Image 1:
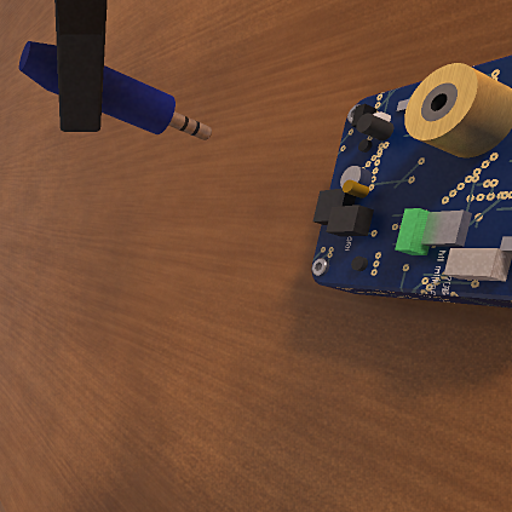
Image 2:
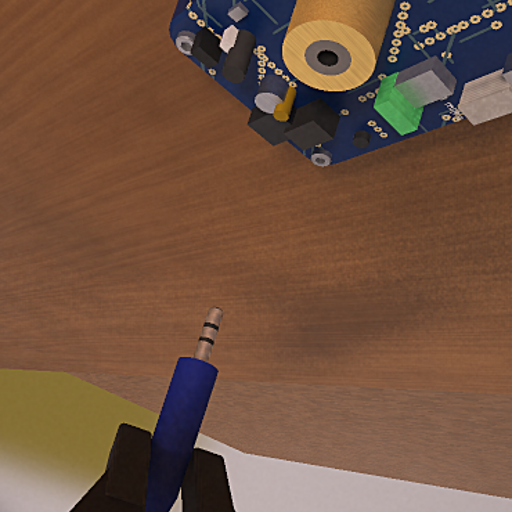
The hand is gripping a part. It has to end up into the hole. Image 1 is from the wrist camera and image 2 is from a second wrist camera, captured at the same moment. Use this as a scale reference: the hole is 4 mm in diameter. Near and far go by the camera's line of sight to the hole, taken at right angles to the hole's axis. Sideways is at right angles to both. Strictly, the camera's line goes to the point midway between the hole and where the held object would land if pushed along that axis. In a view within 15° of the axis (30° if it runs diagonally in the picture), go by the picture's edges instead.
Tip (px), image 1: (208, 134)
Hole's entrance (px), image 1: (438, 102)
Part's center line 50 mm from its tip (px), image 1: (28, 57)
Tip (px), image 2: (216, 309)
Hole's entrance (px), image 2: (327, 58)
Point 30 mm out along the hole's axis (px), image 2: (280, 206)
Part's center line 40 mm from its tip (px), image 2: (162, 474)
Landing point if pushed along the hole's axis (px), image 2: (269, 147)
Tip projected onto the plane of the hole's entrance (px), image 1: (326, 176)

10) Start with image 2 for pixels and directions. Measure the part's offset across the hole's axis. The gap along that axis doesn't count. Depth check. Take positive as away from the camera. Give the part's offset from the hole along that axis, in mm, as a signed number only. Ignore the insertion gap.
+32.5

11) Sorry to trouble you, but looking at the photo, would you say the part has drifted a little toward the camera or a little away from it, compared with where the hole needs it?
away

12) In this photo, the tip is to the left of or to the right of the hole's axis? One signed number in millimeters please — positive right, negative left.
-5.9

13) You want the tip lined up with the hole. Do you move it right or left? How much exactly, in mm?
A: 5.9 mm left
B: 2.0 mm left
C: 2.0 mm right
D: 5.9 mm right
D

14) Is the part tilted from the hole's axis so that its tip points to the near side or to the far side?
Far side
